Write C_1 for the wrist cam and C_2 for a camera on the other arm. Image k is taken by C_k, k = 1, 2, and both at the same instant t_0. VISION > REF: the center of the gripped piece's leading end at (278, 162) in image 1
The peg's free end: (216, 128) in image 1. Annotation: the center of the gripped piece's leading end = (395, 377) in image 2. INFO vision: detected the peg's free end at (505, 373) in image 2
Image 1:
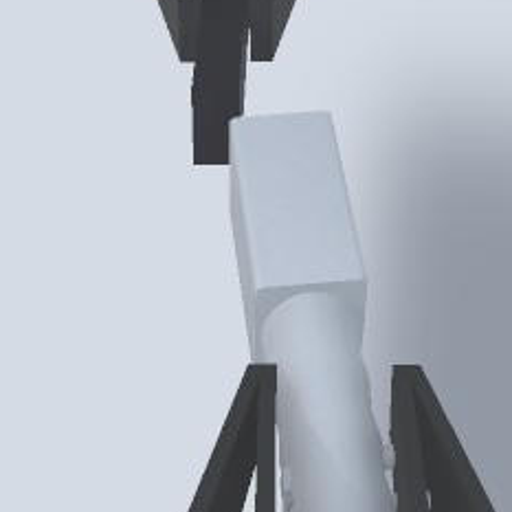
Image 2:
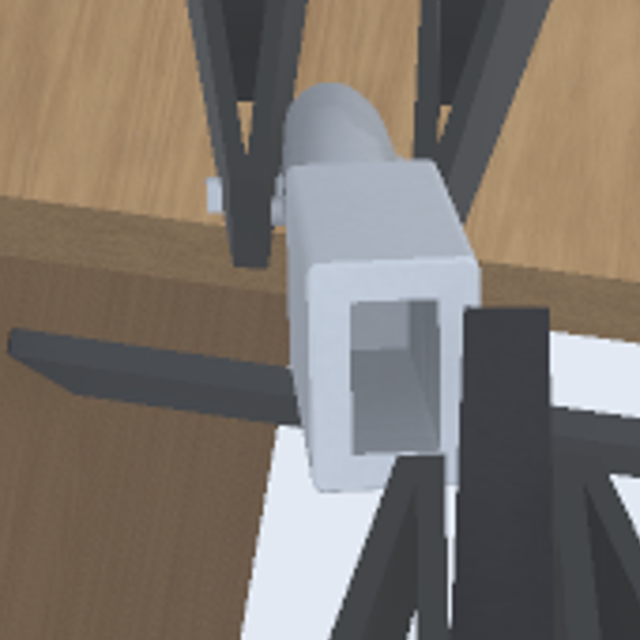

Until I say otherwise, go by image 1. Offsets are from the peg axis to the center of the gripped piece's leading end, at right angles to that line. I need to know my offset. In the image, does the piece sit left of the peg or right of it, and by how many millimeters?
Right of it, 7.4 mm
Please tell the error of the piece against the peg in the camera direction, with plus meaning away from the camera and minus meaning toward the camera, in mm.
+2.1 mm
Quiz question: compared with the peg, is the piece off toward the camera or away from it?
Away from it
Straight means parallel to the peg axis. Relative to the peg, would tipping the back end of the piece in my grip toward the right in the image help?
No
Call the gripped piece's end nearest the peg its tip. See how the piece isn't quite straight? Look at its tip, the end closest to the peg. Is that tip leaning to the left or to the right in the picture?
Left
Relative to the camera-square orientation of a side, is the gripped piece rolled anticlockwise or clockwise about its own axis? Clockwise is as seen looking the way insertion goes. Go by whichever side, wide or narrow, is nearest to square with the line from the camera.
clockwise
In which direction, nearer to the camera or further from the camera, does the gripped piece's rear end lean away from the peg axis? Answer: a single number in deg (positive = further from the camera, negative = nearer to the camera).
13
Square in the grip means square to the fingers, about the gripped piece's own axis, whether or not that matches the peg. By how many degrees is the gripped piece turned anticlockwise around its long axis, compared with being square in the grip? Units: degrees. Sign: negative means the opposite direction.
-1
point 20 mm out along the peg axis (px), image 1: (206, 229)
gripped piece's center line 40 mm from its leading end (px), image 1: (332, 464)
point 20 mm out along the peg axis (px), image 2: (508, 218)
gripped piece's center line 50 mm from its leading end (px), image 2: (336, 173)
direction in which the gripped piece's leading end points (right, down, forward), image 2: [0.10, 0.23, -0.97]
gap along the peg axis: 3.2 mm
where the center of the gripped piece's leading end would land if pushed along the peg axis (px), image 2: (393, 404)
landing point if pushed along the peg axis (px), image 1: (279, 147)
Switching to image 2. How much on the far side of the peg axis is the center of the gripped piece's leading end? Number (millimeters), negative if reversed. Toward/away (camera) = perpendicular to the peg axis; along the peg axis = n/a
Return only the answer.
2.8
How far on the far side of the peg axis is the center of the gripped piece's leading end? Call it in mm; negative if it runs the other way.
2.8
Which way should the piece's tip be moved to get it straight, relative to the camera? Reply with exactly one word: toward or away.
away
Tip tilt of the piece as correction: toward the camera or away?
As correction, the tip should be tilted 14° away from the camera.
